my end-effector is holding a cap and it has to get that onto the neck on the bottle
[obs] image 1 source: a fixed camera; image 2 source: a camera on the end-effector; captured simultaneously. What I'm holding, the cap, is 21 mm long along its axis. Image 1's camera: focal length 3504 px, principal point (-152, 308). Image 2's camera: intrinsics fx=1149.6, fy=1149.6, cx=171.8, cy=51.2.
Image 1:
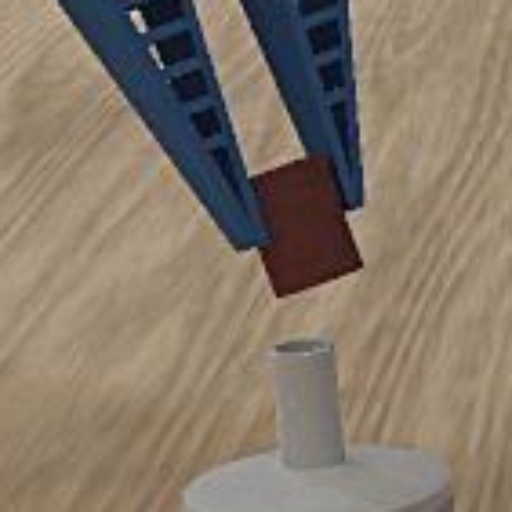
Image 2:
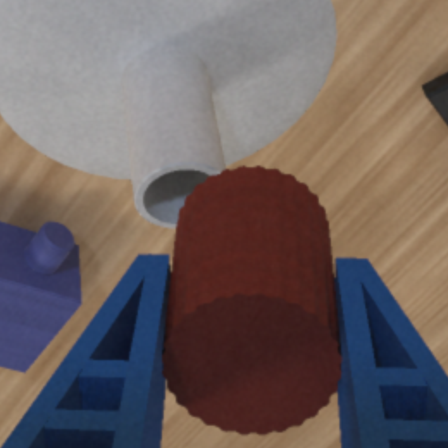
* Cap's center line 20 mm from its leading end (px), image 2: (251, 362)
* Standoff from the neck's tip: 9.2 mm
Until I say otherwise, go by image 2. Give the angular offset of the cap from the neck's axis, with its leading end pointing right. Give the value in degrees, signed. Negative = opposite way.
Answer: 7.4
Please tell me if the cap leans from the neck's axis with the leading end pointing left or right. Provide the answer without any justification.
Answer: Right
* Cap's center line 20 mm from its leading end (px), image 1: (278, 170)
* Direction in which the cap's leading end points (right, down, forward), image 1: [0.35, 0.94, 0.01]
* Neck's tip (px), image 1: (301, 346)
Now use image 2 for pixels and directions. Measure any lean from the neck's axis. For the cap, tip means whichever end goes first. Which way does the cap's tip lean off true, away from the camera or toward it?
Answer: Away
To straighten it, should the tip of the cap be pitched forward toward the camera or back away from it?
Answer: The tip should be pitched forward toward the camera.
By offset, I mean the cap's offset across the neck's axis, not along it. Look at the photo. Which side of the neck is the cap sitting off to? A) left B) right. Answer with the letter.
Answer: B
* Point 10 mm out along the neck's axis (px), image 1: (295, 288)
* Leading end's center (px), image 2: (252, 231)
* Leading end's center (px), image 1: (320, 282)
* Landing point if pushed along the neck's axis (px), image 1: (325, 335)
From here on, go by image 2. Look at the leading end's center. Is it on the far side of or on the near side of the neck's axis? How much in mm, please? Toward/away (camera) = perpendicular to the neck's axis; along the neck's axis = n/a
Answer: Near side, 3.3 mm
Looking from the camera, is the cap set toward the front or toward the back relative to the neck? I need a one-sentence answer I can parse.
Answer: It is set toward the front.
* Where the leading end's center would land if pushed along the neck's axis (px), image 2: (239, 166)
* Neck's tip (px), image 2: (182, 197)
